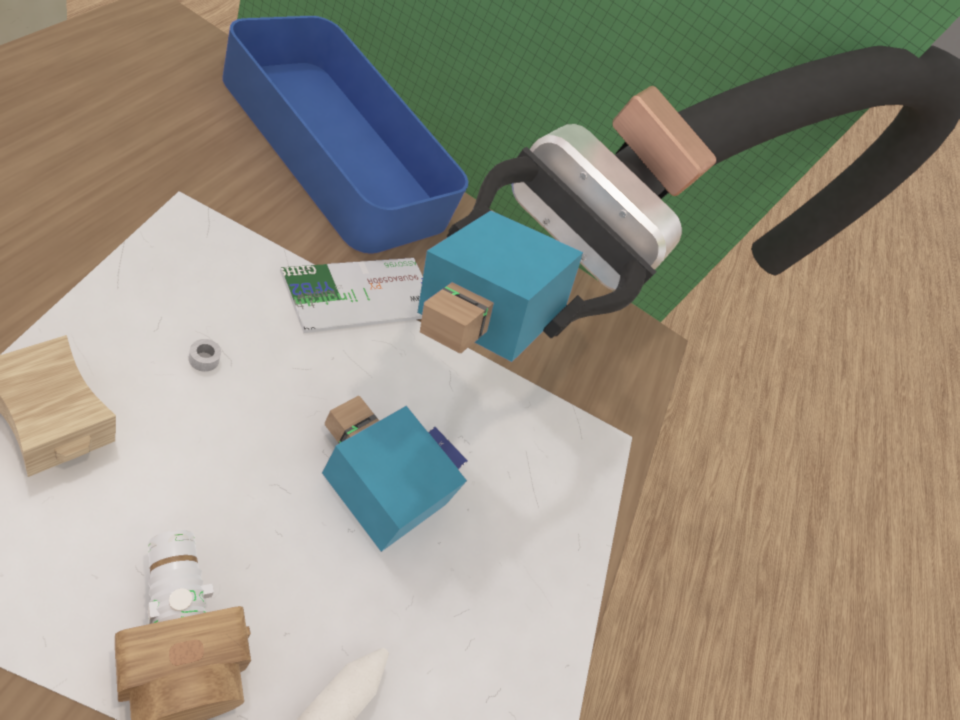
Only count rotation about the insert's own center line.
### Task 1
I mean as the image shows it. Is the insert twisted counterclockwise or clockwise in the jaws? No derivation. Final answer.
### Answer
counterclockwise

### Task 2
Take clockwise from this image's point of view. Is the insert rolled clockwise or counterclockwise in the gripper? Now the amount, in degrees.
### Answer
22.2° counterclockwise

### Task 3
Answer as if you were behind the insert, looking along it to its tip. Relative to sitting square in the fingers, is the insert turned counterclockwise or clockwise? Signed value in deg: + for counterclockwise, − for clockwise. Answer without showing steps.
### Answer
-22.2
